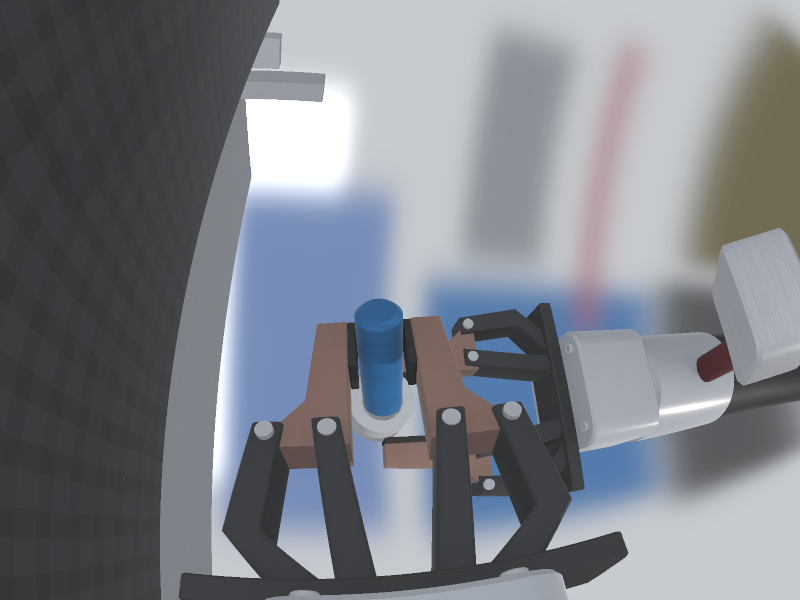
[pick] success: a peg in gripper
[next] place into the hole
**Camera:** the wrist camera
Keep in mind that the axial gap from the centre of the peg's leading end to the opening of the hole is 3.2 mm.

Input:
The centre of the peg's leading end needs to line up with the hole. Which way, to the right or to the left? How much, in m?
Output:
0.0000 m
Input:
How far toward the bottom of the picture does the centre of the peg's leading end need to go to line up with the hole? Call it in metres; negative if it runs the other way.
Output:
-0.0019
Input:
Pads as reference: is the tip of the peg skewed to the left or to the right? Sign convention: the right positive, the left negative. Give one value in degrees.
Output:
0
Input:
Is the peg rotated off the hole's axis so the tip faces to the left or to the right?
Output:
right
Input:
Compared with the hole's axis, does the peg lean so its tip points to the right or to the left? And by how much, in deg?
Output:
7° right
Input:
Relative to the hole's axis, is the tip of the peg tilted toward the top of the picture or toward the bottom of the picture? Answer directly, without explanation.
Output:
down
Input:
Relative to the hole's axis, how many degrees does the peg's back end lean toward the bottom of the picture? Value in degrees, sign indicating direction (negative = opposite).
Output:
-23
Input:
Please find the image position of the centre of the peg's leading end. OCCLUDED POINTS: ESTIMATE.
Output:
(382, 403)
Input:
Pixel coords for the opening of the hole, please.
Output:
(382, 400)
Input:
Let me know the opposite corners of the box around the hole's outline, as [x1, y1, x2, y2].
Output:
[362, 381, 401, 419]
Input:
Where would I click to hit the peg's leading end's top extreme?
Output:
(383, 391)
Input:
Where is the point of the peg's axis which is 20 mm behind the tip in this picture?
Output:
(381, 366)
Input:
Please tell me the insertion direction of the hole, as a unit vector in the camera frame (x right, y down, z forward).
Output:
[-0.14, 0.45, 0.88]
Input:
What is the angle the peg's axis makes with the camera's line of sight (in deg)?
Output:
37
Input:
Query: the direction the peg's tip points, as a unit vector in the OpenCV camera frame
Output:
[0.00, 0.77, 0.64]
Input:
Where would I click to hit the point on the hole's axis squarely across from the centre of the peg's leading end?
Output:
(382, 397)
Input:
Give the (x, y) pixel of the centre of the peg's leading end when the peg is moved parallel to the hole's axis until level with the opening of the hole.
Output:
(382, 405)
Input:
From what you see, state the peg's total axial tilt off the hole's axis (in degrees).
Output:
25
